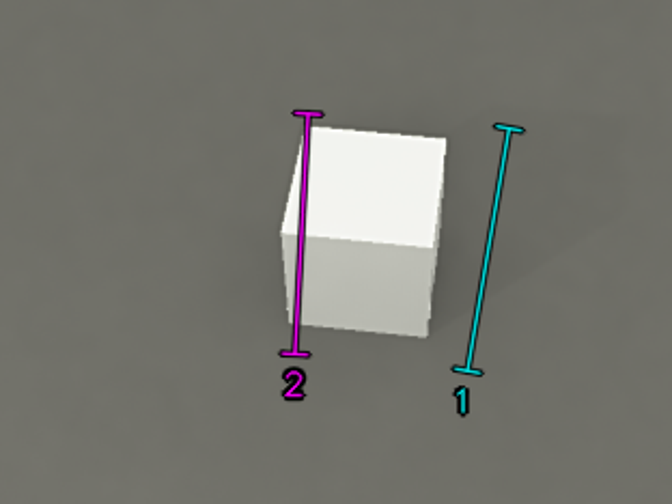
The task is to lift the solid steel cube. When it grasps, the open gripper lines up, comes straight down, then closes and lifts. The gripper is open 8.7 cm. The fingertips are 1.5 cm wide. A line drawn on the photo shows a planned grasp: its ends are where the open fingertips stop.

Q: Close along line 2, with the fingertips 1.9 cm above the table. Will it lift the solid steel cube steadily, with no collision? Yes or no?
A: Yes
